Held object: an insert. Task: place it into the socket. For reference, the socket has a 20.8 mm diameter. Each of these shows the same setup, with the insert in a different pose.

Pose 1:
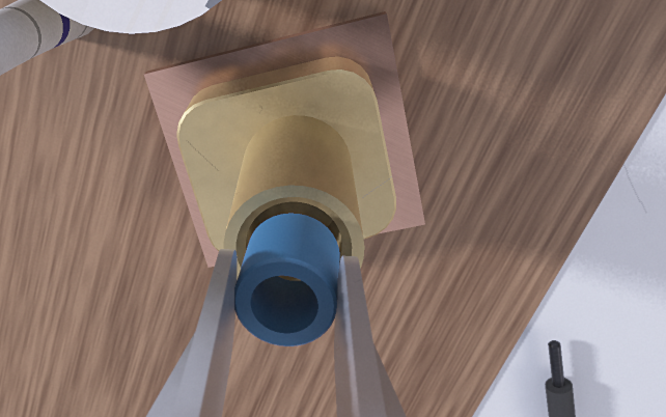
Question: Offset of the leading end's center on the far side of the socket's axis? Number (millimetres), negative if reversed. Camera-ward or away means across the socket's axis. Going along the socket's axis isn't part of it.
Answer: 0
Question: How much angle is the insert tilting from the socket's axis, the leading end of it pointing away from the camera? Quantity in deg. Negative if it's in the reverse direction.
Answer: 0
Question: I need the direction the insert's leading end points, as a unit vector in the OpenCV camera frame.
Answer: [0.13, -0.41, 0.90]

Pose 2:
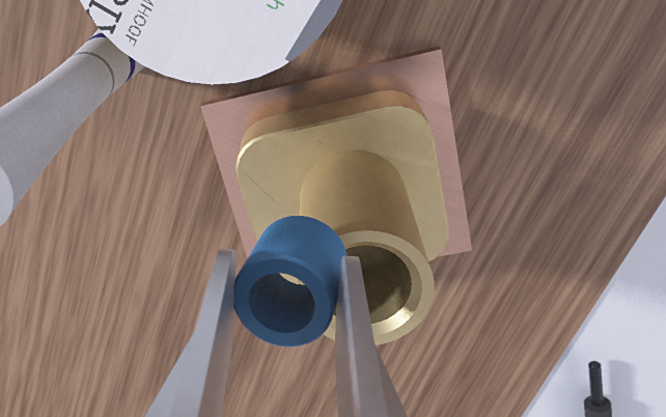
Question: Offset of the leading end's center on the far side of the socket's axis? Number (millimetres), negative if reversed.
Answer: -12
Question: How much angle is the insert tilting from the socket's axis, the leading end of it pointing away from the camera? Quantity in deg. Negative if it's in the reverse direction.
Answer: 5
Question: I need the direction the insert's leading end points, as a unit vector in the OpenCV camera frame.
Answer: [0.24, -0.36, 0.90]

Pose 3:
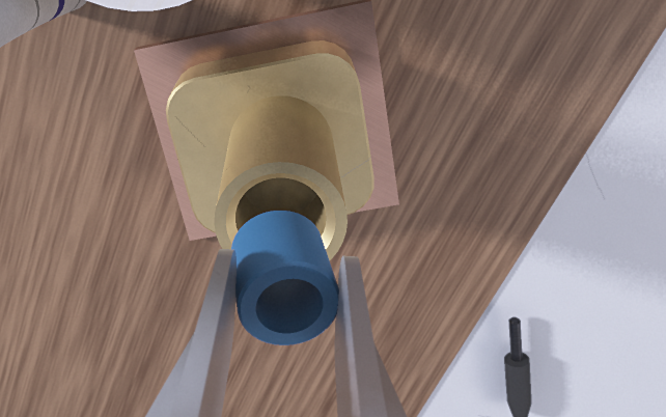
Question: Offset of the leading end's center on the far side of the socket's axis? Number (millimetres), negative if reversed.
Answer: 0
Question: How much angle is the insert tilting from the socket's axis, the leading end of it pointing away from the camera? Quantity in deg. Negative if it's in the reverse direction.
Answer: -3
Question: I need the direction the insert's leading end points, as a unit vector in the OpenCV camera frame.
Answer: [-0.10, -0.47, 0.88]

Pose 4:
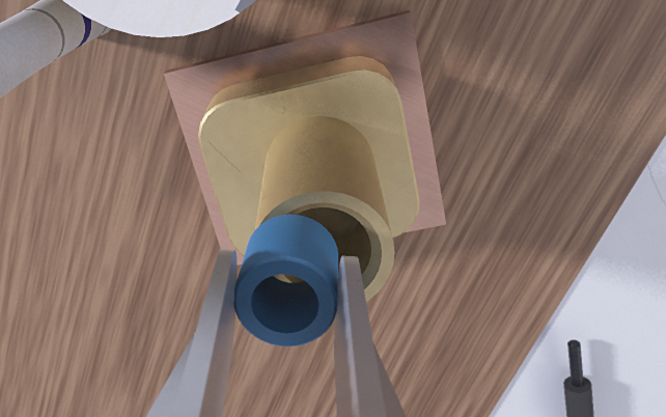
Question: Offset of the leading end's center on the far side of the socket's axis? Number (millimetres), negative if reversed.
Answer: 0
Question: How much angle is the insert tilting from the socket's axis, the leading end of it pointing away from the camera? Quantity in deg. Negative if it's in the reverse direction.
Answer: 3
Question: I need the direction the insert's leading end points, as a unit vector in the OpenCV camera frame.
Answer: [0.11, -0.38, 0.92]

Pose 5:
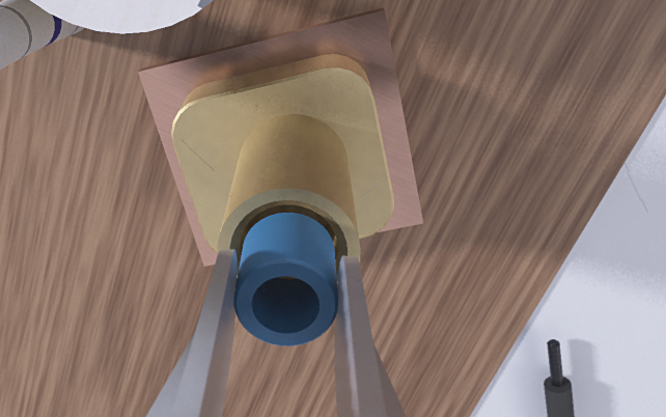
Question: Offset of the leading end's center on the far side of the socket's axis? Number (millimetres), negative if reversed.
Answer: 0
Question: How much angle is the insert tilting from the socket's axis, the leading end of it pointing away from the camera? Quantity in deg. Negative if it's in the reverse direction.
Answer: 0
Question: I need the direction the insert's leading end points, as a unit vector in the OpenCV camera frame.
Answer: [0.06, -0.42, 0.90]

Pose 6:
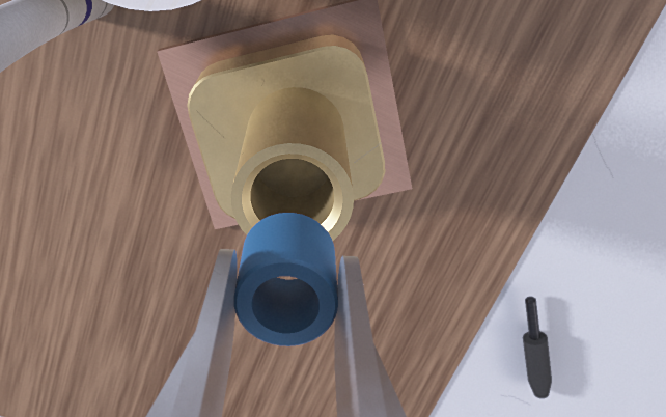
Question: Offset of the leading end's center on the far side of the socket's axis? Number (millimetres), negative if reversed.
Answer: 0
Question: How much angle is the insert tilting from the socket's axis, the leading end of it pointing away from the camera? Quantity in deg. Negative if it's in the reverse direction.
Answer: 0
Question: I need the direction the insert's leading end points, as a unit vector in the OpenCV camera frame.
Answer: [0.07, -0.42, 0.90]

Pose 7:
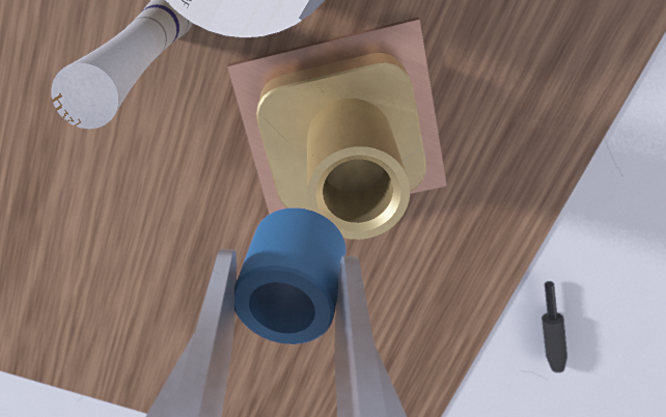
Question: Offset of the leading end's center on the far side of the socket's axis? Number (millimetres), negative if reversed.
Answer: -16
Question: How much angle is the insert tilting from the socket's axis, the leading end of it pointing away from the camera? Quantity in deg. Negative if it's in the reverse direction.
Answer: -8
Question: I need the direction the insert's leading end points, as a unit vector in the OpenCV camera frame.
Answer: [0.22, -0.54, 0.81]

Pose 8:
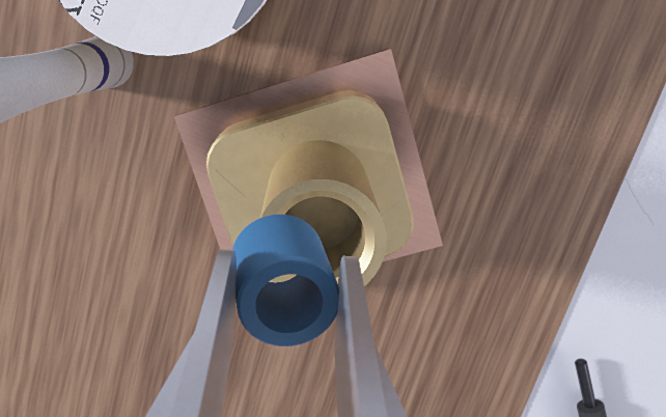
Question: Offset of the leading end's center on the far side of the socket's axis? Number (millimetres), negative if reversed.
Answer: -2
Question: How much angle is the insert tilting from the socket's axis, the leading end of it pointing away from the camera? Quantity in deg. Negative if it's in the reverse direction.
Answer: -7
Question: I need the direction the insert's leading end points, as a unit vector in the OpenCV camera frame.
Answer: [-0.09, -0.38, 0.92]
